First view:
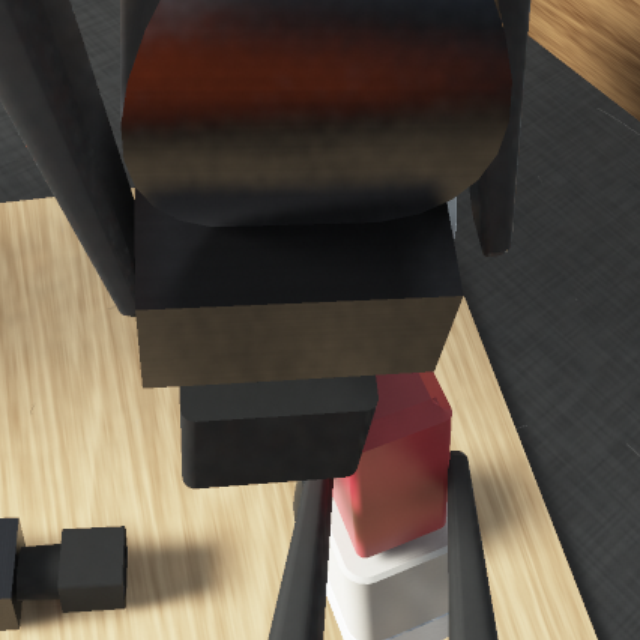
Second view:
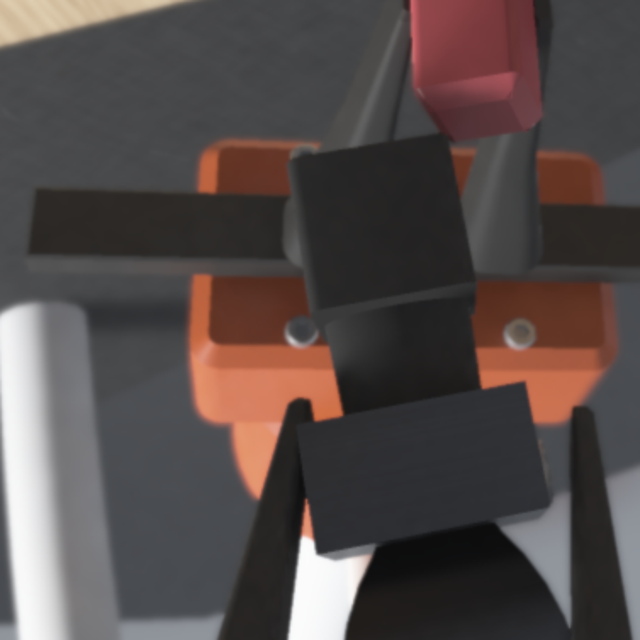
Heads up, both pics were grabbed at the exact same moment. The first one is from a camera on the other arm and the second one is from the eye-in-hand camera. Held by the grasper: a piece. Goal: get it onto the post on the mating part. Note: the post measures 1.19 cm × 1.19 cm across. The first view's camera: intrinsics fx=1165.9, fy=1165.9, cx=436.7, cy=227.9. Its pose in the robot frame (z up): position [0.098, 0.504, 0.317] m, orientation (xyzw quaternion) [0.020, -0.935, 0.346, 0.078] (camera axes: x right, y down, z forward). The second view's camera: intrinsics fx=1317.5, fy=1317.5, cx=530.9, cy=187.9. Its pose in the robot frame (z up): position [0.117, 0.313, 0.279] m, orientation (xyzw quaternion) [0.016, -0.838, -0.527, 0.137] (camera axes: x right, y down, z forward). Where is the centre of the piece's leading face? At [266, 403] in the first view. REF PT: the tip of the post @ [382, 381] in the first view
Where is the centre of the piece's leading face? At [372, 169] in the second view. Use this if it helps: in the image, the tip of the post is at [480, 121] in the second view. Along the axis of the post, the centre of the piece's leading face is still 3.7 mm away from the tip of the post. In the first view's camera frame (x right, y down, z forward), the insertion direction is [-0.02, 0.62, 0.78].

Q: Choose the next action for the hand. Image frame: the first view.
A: Swing the piece's back end 8 degrees left and 7 degrees away from the camera, pivoting on its leading end. Roll it 15 degrees counterclockwise, as seen from its back end. Move the piece 12.0 mm right and 3.1 mm away from the camera. Then push it straight on.
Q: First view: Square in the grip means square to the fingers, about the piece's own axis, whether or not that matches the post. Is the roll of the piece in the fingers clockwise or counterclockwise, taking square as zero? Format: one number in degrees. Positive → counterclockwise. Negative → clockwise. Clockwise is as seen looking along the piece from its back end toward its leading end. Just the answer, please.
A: -1
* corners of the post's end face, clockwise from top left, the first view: [327, 362], [405, 334], [438, 401], [357, 431]
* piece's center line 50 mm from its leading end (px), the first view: [303, 84]
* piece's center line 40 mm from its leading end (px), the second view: [437, 543]
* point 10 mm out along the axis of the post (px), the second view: [485, 206]
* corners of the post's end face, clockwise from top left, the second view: [428, 109], [511, 96], [530, 132], [451, 144]
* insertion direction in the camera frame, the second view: [-0.07, -0.91, 0.41]
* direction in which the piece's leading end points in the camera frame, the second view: [-0.20, -0.94, 0.28]
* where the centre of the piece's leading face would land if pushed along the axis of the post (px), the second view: [371, 138]
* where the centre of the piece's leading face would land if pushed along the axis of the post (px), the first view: [269, 421]
